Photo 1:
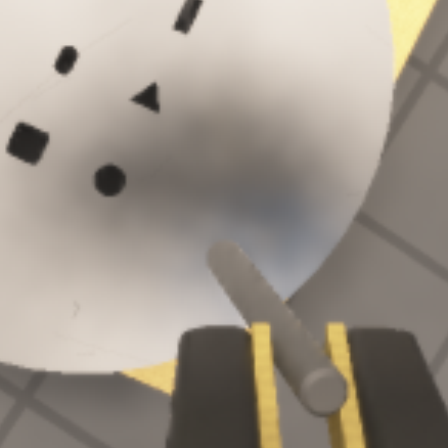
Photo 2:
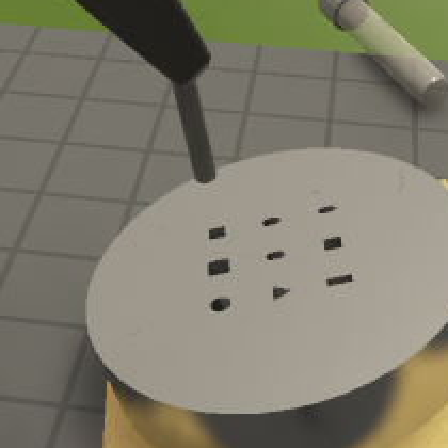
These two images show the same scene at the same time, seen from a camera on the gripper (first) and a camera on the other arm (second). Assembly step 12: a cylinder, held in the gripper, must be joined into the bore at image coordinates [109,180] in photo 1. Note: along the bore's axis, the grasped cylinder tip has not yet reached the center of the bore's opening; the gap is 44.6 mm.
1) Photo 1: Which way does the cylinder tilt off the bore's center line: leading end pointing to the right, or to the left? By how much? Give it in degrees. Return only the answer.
Left, 9.0 degrees
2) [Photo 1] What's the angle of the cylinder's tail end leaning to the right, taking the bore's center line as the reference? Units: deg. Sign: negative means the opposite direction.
9.0
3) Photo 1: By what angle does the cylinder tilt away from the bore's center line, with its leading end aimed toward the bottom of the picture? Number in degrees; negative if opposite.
0.3
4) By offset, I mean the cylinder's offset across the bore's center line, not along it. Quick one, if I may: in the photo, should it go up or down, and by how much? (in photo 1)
Down, 1 mm
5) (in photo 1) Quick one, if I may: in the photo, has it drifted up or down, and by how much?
Up, 1 mm
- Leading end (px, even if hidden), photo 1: [223, 257]
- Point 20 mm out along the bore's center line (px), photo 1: [104, 213]
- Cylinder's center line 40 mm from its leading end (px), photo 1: [315, 380]
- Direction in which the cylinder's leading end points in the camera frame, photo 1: [-0.18, -0.14, 0.97]
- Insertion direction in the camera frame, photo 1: [-0.02, -0.15, 0.99]
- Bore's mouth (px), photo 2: [220, 304]
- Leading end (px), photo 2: [206, 177]
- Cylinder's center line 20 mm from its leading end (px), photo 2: [187, 97]
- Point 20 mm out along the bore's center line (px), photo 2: [199, 238]
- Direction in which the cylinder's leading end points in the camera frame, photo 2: [0.19, 0.64, 0.75]
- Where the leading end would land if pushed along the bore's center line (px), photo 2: [254, 337]
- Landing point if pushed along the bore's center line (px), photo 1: [209, 173]
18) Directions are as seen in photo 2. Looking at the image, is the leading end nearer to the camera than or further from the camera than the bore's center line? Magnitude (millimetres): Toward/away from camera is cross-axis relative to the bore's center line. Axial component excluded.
Nearer, 14 mm
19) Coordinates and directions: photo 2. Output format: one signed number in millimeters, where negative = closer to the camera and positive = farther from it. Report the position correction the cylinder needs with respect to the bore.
14
